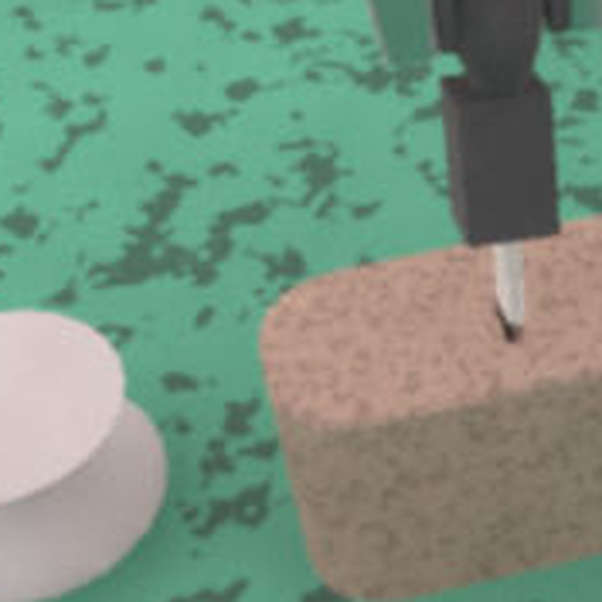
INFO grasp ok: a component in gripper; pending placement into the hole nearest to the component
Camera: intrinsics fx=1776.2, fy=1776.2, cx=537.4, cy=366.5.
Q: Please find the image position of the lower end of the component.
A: [511, 310]
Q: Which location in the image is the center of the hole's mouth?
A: [507, 315]
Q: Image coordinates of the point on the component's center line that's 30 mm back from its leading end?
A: [491, 42]
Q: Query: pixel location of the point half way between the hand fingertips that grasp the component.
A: [494, 18]
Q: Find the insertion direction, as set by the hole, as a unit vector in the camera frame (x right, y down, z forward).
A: [0.06, 0.69, 0.72]
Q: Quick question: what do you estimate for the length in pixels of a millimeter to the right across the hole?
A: 9.0
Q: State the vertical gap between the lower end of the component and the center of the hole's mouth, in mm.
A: 3 mm
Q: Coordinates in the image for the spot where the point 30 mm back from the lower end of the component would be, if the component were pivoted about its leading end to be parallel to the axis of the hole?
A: [490, 90]
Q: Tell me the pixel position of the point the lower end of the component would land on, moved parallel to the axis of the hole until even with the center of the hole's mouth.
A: [513, 331]
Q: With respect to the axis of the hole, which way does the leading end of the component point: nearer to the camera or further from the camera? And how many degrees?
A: Nearer, 20°
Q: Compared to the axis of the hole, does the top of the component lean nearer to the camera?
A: No
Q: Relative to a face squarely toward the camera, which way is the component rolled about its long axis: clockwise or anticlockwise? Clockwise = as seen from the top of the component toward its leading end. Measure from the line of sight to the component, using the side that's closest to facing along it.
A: Anticlockwise
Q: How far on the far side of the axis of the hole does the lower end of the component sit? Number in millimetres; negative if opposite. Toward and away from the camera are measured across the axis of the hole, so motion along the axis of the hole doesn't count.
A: -2
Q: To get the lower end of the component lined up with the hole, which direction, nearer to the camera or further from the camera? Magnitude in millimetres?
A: Further, 2 mm
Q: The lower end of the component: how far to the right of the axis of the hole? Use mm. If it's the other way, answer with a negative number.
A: 0
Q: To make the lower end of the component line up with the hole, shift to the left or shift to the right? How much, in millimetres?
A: 0 mm
